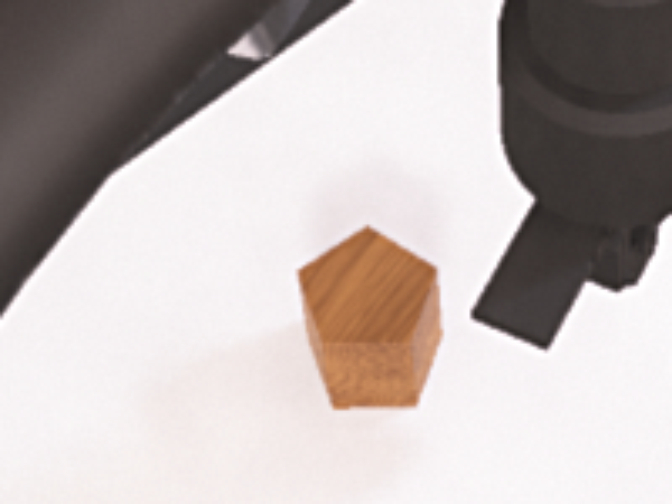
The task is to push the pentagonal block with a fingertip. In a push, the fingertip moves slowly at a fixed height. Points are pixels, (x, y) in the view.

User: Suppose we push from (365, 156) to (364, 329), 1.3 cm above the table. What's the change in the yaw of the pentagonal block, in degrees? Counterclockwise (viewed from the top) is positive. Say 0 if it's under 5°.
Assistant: 0
